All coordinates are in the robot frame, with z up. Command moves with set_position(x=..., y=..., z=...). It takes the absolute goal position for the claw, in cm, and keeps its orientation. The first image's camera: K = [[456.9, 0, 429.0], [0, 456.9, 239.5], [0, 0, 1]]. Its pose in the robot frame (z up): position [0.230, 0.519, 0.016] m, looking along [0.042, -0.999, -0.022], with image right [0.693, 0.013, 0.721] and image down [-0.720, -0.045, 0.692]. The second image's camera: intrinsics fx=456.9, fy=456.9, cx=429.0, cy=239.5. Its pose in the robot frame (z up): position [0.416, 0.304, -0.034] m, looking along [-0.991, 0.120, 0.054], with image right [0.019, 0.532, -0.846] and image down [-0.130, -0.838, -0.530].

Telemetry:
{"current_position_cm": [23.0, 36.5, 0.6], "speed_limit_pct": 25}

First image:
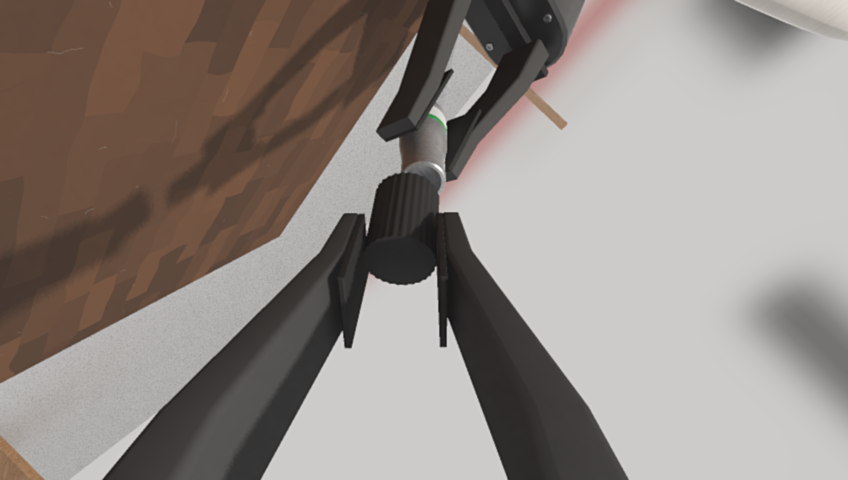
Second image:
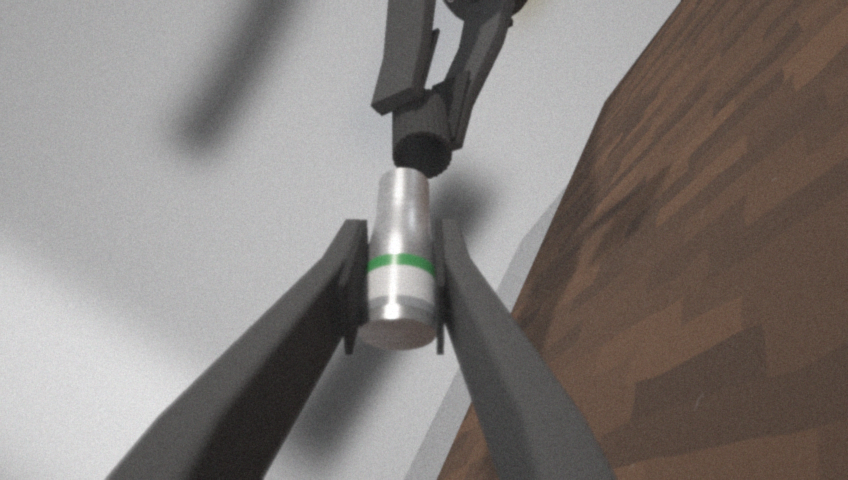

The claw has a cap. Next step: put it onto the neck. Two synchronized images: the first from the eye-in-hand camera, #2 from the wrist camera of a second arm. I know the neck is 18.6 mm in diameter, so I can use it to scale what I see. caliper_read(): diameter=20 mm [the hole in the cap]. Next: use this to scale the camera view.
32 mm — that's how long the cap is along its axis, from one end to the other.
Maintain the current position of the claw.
set_position(x=23.0, y=36.5, z=0.6)
